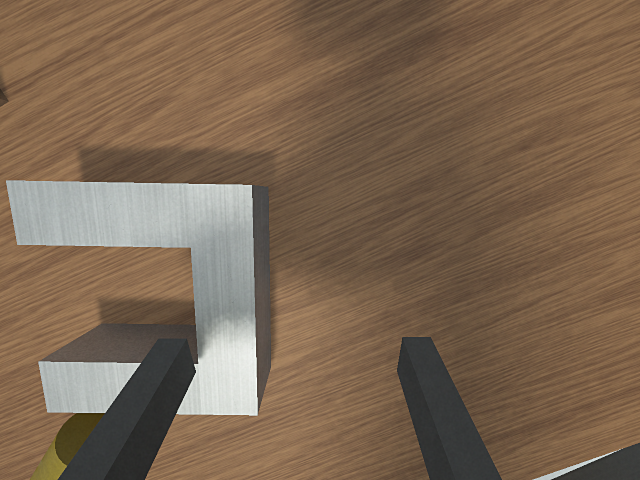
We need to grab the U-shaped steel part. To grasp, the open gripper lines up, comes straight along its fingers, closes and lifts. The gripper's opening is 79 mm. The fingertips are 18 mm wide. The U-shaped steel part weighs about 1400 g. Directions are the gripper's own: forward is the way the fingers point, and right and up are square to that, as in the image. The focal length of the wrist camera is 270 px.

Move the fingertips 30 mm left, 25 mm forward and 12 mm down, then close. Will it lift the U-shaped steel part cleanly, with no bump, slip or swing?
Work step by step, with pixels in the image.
Open fingertips: (159, 330) and (321, 329)
Their height above the table: 12 mm
Way in: a finger hits the U-shaped steel part at (110, 385).
Answer: No.
